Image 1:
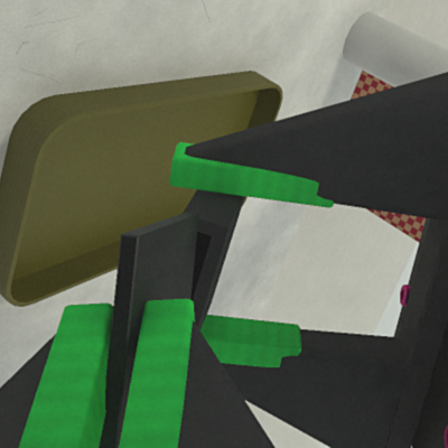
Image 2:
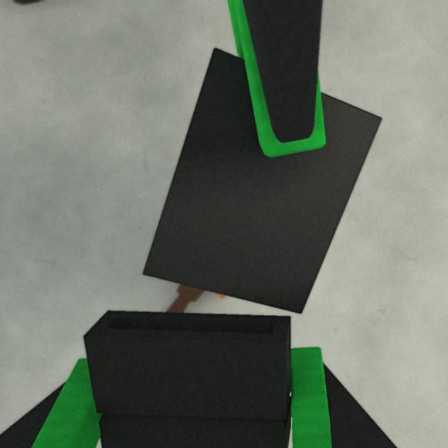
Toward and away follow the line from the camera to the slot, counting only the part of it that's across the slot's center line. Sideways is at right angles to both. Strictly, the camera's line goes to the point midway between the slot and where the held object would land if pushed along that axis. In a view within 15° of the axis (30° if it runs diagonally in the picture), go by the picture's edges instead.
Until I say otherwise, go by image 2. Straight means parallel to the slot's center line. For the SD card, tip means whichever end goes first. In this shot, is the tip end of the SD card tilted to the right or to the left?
It's tilted to the left.
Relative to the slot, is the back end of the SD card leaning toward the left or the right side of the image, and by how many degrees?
Toward the right side, 21 degrees
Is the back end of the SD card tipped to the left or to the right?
right
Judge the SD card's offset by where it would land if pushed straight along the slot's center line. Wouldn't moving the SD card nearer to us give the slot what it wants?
No
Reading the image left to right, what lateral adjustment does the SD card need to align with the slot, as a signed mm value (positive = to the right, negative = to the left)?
-5.2 mm
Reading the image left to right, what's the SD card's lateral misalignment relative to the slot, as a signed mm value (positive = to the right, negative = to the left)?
+5.2 mm
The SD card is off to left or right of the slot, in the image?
Right
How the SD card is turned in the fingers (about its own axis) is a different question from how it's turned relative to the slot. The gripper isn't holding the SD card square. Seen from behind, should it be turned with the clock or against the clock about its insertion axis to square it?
It should be turned against the clock.
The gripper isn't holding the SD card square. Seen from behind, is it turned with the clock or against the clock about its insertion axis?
It's turned with the clock.
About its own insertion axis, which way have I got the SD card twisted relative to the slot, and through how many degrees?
Counterclockwise, through 14 degrees.
